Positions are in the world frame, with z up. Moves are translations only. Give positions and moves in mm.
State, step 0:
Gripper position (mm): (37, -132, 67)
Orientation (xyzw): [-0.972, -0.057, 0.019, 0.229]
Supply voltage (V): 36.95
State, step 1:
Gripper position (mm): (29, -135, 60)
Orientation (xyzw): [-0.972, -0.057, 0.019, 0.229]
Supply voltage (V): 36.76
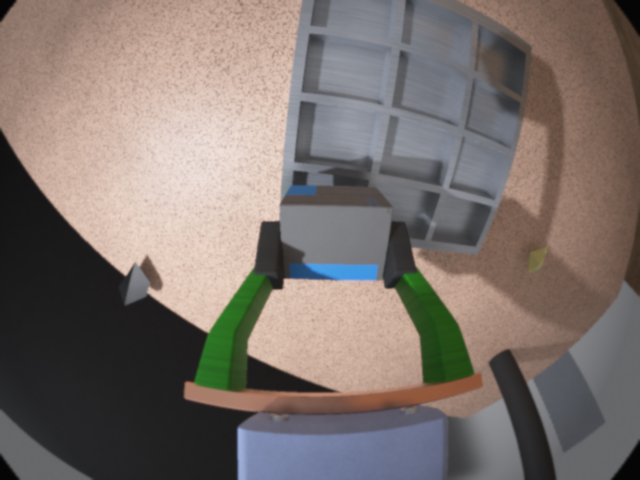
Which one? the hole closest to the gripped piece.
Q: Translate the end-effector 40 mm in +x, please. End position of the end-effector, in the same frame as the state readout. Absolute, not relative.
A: (69, -135, 60)
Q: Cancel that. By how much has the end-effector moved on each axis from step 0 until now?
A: (-8, -3, -7)
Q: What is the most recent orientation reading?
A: [-0.972, -0.057, 0.019, 0.229]
